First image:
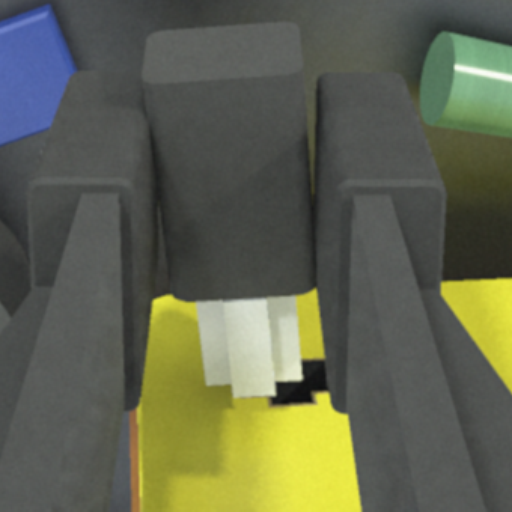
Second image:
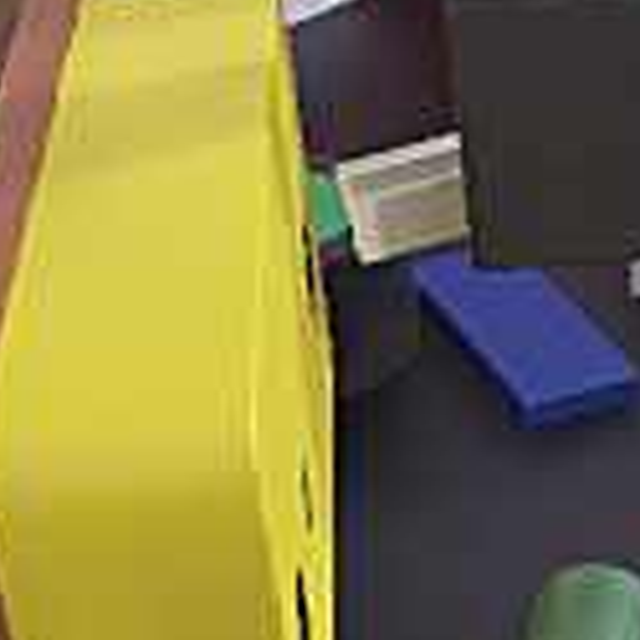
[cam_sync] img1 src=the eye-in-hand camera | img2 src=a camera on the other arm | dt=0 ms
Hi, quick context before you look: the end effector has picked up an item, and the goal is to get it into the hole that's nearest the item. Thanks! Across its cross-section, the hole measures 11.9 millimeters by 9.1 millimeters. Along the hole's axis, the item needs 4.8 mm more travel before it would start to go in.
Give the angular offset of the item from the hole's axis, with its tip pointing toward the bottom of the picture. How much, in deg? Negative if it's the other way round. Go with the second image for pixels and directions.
11
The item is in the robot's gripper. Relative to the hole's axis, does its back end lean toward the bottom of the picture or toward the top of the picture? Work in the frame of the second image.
up
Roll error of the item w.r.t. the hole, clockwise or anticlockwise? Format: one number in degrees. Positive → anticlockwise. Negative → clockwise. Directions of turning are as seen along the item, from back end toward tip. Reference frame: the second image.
-6
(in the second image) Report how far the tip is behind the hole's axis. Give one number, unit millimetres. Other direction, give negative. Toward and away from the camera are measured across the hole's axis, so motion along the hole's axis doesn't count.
2.5
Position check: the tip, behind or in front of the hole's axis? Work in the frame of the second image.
behind
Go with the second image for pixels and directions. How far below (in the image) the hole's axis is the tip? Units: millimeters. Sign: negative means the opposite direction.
-5.6
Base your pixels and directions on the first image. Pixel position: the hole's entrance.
(286, 377)
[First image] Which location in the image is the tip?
(253, 364)
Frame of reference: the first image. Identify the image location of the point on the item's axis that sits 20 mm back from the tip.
(240, 234)
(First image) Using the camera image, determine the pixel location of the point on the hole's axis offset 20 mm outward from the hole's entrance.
(288, 236)
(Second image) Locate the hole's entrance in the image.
(309, 273)
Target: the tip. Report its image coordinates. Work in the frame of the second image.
(348, 219)
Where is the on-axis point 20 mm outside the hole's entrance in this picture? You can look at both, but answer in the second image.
(489, 258)
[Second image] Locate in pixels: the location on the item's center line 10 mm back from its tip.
(435, 195)
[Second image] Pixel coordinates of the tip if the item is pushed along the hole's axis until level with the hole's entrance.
(305, 222)
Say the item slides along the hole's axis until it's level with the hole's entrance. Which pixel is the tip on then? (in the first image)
(253, 398)
